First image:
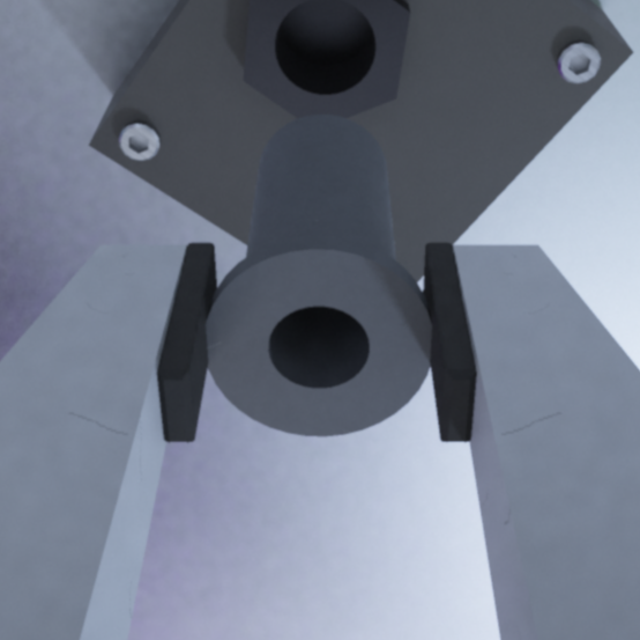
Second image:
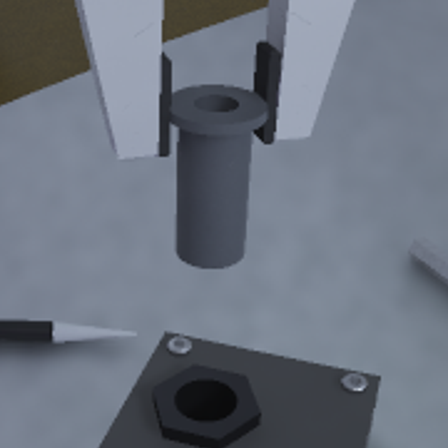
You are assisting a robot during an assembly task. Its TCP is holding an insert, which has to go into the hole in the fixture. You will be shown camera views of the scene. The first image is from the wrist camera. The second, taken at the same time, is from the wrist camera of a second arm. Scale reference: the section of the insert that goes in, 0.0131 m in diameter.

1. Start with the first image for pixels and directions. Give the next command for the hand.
It's lined up and straight, so slide it straight in.
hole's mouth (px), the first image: (325, 47)
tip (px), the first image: (322, 173)
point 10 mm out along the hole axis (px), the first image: (324, 74)
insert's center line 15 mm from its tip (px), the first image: (321, 249)
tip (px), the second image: (210, 249)
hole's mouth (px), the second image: (205, 400)
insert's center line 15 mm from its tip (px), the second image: (213, 179)
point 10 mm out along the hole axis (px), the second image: (206, 364)
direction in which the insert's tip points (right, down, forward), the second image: [-0.08, 0.83, 0.55]
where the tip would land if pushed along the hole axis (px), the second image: (206, 399)
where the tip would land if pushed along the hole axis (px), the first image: (326, 46)
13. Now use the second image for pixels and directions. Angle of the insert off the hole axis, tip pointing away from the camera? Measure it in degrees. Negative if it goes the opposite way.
0
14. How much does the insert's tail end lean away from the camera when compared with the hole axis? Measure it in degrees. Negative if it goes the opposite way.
0
